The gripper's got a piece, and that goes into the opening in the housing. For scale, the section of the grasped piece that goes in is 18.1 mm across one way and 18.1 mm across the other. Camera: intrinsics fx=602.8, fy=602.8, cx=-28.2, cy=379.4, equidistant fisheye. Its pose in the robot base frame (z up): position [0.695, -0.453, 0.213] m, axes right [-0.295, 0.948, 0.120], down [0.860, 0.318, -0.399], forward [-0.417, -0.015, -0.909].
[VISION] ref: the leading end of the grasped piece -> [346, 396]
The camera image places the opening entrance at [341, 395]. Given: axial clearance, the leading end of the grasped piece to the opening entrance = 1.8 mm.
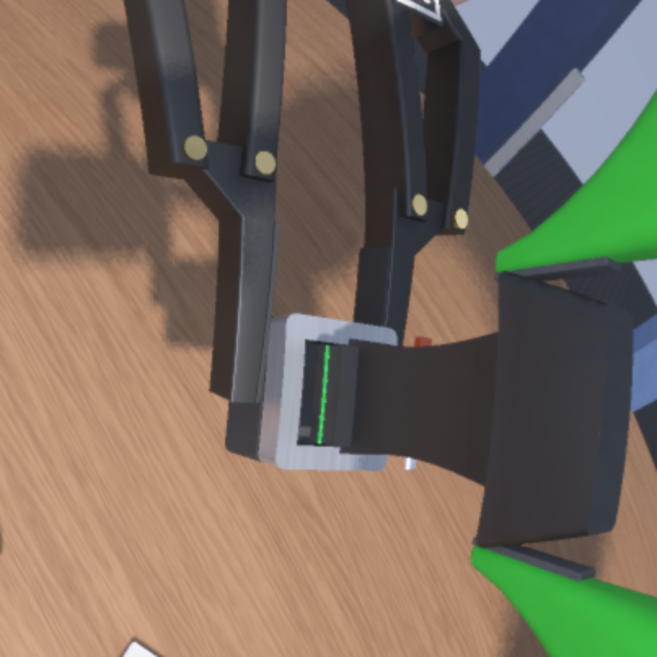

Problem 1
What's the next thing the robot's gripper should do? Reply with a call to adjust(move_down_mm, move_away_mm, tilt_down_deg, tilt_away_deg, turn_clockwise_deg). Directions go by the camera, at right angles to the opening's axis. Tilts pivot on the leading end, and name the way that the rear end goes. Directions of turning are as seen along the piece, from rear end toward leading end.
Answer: adjust(0.0, 0.0, 0, 0, 0)
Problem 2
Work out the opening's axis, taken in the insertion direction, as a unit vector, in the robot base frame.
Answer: [-0.43, -0.07, -0.90]
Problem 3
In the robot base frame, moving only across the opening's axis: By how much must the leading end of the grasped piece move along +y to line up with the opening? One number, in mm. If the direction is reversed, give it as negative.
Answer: 0
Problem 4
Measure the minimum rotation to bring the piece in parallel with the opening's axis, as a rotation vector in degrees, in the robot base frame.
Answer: [0, 0, 0]
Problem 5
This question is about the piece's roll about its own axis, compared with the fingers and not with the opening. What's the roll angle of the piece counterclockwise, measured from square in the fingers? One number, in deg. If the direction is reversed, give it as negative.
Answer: 0
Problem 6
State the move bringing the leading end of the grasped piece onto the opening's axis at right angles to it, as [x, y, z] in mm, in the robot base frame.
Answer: [0.0, 0.0, 0.0]
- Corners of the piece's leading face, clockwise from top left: [316, 348], [380, 356], [373, 441], [309, 438]
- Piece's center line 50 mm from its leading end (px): [551, 415]
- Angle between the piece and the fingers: 0 deg
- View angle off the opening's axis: 38 deg
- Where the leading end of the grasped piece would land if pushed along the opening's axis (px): [341, 395]
